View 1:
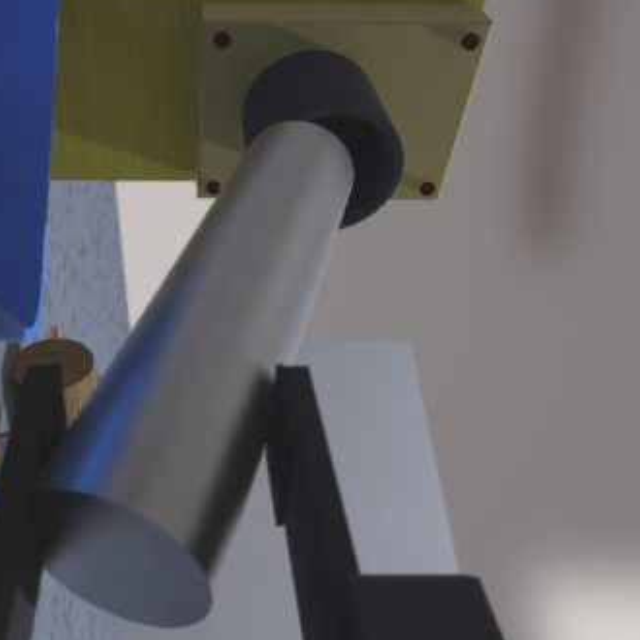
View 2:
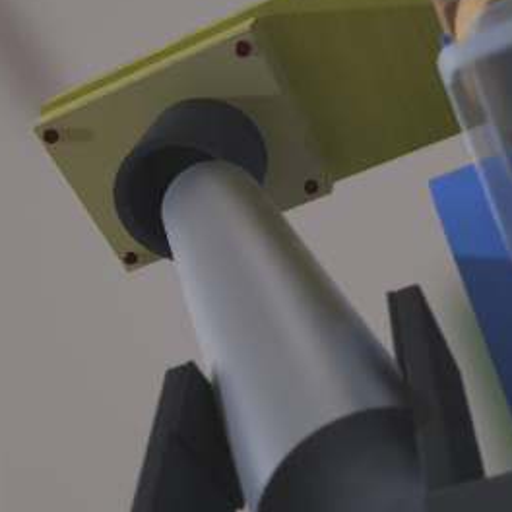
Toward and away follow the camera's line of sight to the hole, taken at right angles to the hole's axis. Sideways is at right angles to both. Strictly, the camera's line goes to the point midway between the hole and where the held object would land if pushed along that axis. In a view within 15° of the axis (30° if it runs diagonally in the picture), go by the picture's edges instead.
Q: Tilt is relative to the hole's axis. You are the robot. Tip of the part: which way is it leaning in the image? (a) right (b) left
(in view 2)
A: b
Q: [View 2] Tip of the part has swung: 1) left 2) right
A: 1
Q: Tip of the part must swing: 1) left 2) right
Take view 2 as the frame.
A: 2
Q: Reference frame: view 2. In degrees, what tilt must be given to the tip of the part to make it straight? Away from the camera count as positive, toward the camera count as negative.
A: -15°
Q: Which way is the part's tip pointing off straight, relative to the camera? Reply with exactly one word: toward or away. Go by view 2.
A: away
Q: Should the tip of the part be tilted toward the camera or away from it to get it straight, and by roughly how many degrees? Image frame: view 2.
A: Toward the camera, 15°
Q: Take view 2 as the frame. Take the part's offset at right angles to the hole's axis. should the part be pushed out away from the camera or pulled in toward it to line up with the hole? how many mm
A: pushed out away from the camera, 5 mm
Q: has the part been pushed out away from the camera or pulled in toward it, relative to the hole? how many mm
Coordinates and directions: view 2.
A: pulled in toward the camera, 5 mm
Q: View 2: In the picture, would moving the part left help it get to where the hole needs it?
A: Yes
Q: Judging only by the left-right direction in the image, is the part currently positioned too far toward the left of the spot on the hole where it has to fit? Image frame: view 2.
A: No
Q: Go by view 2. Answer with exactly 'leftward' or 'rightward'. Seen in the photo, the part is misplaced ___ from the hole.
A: rightward
